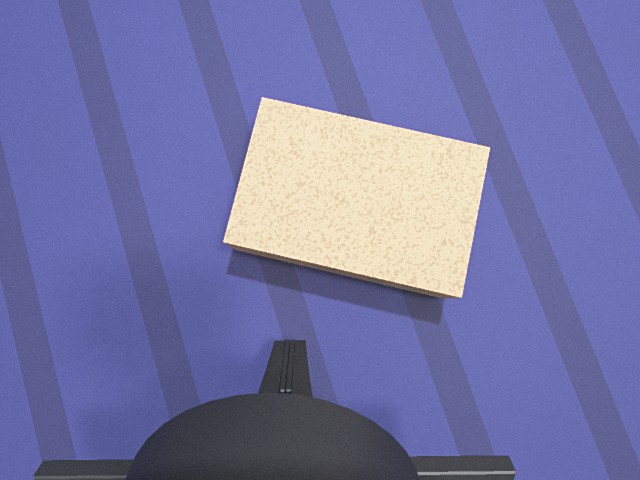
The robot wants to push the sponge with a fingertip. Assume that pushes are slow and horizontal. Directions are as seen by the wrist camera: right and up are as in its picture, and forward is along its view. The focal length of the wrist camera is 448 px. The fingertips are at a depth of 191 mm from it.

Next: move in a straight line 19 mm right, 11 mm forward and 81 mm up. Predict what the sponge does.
It slides, and turns clockwise by about 30° (seen from above).

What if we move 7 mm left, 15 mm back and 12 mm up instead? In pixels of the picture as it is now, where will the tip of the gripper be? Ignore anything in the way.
[270, 323]

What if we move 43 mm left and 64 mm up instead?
[189, 194]

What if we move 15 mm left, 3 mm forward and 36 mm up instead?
[256, 260]
